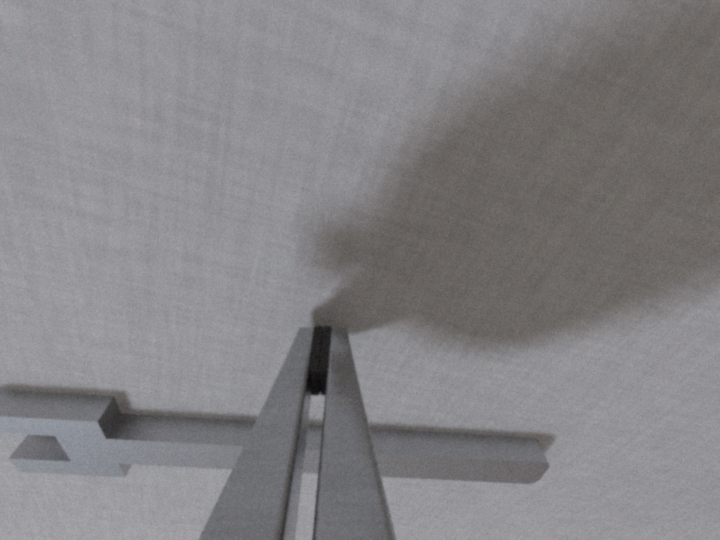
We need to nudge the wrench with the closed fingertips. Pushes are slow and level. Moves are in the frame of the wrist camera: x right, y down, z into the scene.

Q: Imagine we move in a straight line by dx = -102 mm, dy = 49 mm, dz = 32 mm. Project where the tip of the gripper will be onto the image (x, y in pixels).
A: [83, 442]

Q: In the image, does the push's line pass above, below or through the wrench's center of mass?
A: Above it

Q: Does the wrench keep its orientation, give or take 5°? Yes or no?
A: No

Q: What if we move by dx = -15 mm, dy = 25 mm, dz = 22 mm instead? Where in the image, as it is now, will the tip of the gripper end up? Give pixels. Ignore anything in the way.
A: [290, 390]

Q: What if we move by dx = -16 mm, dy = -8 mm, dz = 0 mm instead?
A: [273, 312]
